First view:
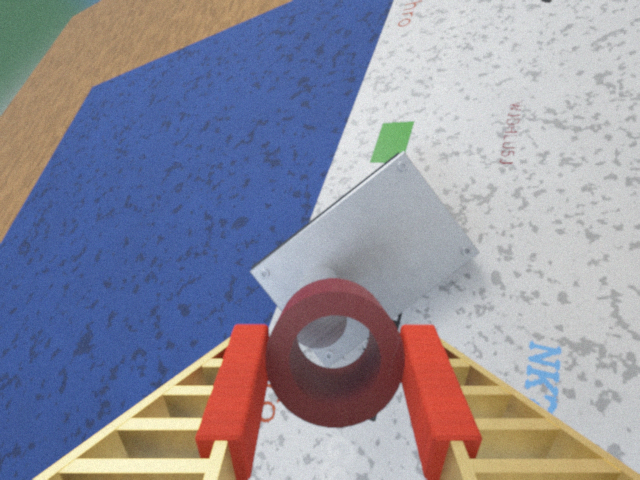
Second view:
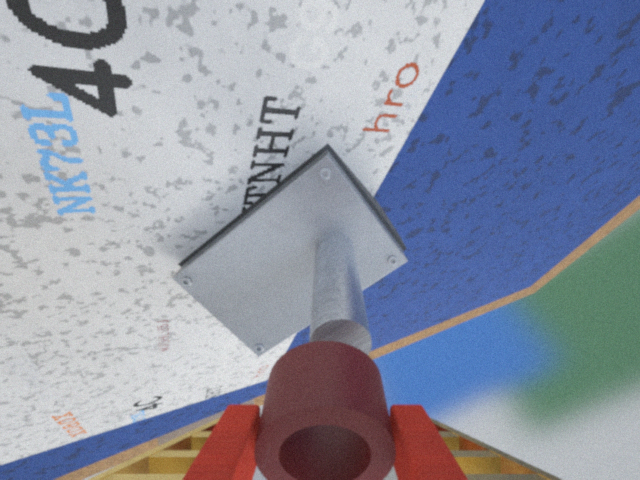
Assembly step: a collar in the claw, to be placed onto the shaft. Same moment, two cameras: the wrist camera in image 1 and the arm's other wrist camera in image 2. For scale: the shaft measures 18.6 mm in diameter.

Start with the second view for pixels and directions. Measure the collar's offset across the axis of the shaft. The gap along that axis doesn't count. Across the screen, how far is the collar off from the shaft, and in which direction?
4.6 mm to the left
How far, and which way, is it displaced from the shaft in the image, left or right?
4.6 mm left
